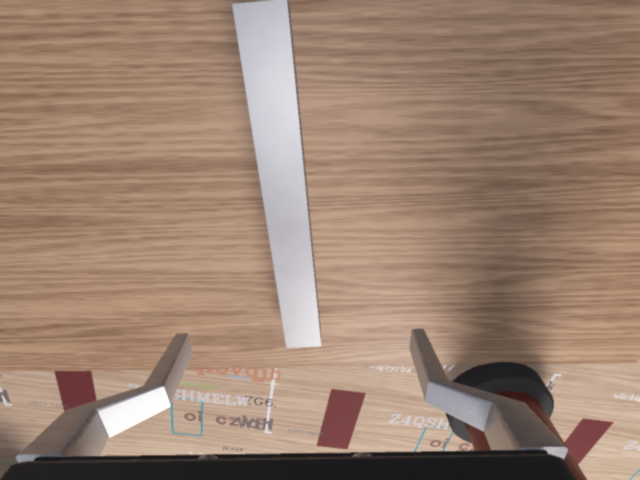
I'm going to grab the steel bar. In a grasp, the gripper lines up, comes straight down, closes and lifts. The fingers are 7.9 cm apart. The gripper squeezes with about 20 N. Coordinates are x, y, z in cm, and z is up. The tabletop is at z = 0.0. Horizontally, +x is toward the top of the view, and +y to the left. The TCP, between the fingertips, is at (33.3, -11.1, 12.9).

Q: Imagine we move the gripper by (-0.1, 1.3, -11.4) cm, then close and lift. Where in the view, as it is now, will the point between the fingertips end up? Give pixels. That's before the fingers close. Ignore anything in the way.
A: (289, 215)

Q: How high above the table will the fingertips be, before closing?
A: 1.4 cm

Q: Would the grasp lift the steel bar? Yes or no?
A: Yes

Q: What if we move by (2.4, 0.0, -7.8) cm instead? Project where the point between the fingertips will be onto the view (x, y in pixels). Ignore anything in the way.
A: (306, 199)

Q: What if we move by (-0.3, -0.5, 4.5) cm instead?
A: (311, 478)

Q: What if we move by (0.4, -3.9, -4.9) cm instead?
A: (388, 261)

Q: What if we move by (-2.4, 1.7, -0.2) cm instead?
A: (259, 384)

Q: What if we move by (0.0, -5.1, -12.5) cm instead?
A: (385, 207)

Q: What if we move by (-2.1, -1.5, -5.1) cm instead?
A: (334, 300)

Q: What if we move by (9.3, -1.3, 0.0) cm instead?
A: (342, 47)

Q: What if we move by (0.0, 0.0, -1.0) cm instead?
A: (301, 322)
